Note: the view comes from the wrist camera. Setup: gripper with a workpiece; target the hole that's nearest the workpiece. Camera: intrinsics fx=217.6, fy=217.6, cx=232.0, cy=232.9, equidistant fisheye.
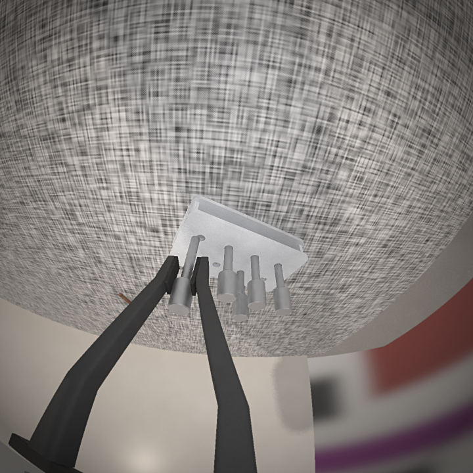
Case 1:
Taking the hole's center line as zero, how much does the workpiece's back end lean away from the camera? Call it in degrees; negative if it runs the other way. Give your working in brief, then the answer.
Tip at [195, 238]
50 mm back along its center line: [180, 302]
If it were straight, that would be at [183, 306]
The difference has a component of 2.8 px toward the camera
At about 0.84 px/mm, that's 2.8 / 0.84 = 3.3 mm
Its back end leans asin(3.3 / 50) = 4° that way, so its tip points away from the camera
=> -4

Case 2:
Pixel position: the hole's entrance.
[200, 238]

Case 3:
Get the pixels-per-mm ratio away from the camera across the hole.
1.0

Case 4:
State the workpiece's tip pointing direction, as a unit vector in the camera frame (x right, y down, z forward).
[0.04, -0.64, 0.77]

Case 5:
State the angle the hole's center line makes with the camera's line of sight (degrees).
46 degrees

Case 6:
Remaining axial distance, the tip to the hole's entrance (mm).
0.3 mm

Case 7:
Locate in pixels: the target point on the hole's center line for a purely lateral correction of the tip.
[200, 238]

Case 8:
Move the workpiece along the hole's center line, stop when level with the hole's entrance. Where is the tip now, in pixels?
[195, 237]

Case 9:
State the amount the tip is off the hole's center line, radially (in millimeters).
3.2 mm
